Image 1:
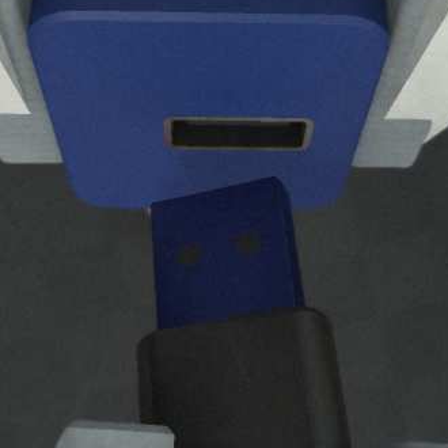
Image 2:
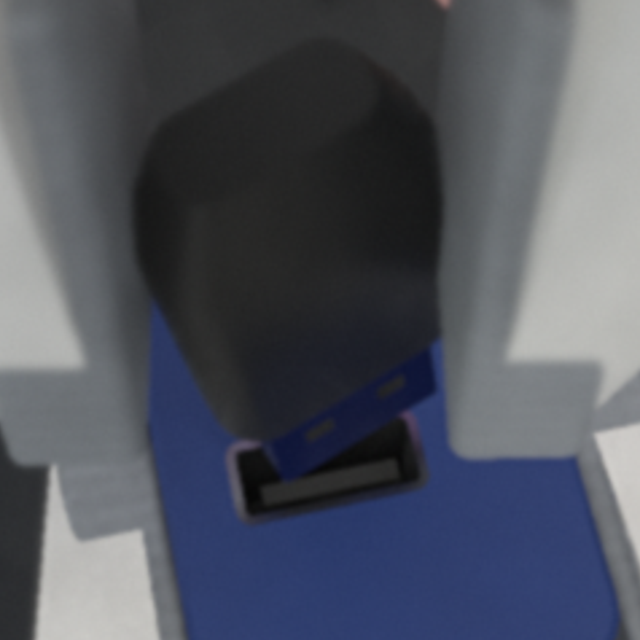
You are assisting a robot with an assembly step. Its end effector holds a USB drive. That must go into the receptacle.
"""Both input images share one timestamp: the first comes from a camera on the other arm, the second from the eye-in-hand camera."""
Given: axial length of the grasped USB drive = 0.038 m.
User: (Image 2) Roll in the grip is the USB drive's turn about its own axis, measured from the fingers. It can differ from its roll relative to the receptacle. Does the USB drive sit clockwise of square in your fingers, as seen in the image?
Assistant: No
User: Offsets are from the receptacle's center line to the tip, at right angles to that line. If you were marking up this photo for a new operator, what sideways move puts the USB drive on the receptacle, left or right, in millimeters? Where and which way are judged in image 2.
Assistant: Left, 1 mm
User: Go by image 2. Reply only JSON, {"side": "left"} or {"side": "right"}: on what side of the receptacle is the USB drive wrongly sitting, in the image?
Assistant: {"side": "right"}
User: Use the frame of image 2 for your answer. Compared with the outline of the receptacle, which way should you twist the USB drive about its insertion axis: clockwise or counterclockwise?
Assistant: Twist it clockwise.
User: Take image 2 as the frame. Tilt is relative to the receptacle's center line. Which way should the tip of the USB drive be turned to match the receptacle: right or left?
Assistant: Left
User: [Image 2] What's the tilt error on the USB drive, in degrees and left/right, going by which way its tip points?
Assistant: 6° right
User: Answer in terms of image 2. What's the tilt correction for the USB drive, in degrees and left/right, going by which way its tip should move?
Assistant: 6° left
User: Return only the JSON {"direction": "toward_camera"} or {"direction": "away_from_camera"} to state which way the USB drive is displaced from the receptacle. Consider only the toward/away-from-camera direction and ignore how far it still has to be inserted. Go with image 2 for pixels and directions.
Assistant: {"direction": "away_from_camera"}
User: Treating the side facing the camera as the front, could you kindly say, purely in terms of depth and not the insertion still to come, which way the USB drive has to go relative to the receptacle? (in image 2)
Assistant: Toward the front
